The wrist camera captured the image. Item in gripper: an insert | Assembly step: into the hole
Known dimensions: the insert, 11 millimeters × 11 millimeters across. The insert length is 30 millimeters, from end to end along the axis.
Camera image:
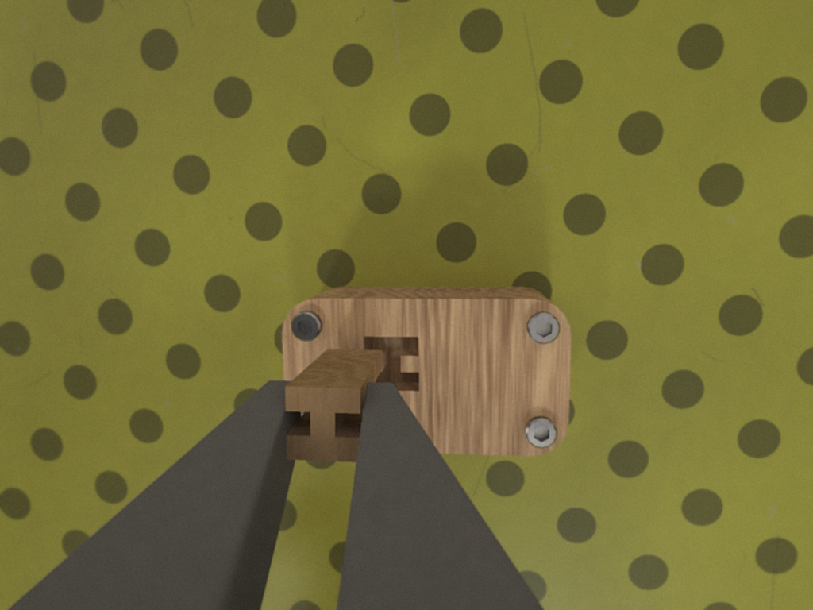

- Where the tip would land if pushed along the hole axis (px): (357, 372)
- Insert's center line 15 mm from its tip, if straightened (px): (337, 399)
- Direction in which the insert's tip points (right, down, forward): [0.06, -0.10, 0.99]
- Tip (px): (354, 376)
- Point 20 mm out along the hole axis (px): (375, 393)
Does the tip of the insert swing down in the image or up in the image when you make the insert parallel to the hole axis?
Up
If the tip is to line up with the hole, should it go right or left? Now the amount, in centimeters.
0.7 cm right
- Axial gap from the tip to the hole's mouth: 0.3 cm
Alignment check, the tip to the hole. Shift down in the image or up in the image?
Up
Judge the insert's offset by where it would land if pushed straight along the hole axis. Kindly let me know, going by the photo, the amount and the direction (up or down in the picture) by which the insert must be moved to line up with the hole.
Up, 2 mm
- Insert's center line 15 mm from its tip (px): (341, 396)
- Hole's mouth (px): (391, 363)
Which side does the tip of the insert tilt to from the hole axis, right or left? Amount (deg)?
3 deg left
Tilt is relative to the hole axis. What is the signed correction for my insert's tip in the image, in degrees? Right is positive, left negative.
3°
